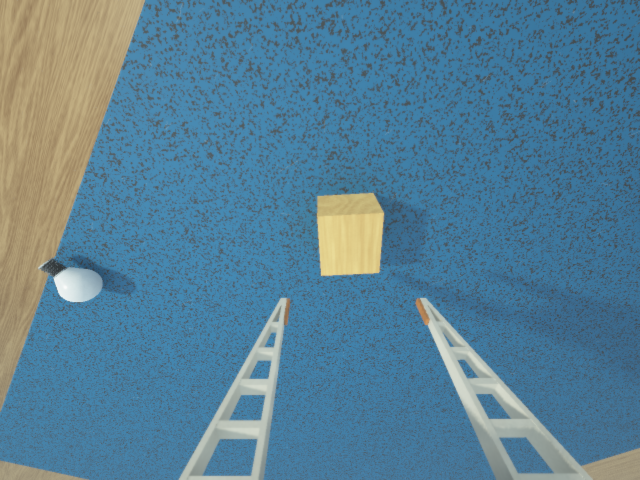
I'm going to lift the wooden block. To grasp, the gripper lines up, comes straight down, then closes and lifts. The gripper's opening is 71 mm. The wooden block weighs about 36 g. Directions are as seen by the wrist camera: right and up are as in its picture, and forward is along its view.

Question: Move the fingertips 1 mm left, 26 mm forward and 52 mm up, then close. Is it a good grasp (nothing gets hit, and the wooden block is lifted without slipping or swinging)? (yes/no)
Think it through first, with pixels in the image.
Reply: Open fingertips: (293, 212) and (399, 212)
Their height above the table: 17 mm
Way in: clear.
The fingers overlap it by 17 mm from their tips.
Width at the pads: 39 mm
Once gripped, the pads press on it head-on.
Weight: about 36 g
Center of mass: (347, 233), 16 mm horizontally from the middle of where it's gripped
The pads can hold that.
Answer: yes
